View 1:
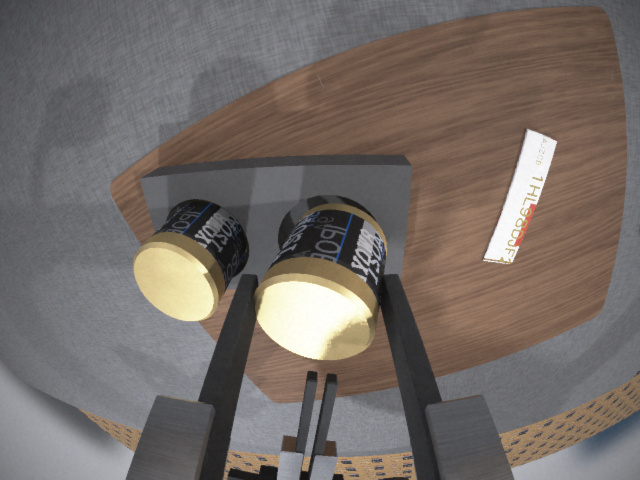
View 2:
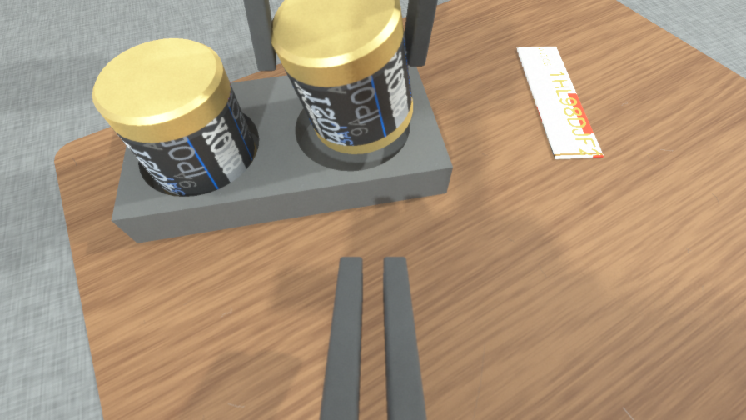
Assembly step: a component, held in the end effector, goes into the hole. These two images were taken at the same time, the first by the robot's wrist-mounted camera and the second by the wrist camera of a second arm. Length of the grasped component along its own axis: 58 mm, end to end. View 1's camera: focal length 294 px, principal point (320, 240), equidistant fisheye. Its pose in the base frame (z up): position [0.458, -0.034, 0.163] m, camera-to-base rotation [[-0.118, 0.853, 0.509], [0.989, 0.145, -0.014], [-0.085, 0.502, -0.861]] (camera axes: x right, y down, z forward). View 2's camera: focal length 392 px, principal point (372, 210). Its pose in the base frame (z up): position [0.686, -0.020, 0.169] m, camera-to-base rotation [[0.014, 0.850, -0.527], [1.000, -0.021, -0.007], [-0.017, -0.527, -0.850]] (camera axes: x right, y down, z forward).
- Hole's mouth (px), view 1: (329, 243)
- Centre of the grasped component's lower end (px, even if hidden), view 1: (339, 244)
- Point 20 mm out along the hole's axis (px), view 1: (327, 264)
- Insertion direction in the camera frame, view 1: [0.09, -0.50, 0.86]
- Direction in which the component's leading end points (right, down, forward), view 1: [0.25, -0.55, 0.80]
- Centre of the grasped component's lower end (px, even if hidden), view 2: (362, 114)
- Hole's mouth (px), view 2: (352, 125)
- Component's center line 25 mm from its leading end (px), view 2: (351, 77)
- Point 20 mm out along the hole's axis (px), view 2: (349, 95)
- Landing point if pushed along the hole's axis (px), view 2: (363, 120)
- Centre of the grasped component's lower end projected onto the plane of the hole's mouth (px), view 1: (340, 240)
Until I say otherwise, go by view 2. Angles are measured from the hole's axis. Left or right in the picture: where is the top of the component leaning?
Left
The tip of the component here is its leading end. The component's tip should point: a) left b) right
a
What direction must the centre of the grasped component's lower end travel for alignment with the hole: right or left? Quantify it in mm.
Left, 6 mm
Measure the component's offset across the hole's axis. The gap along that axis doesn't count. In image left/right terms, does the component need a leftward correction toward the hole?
Yes
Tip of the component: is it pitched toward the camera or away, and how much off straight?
Away, 5°
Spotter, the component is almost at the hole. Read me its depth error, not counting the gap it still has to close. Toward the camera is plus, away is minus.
-3 mm
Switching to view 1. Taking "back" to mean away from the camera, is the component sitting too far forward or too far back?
too far forward
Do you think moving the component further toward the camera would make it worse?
Yes
